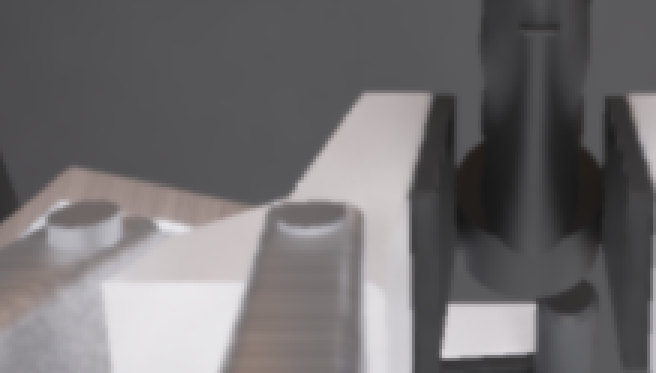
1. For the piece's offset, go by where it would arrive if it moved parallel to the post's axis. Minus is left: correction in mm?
5 mm
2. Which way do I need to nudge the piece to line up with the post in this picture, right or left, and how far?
Right, 5 mm
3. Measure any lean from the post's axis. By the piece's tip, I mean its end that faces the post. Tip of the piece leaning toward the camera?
No
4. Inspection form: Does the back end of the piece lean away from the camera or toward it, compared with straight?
The back end leans 3° toward the camera.
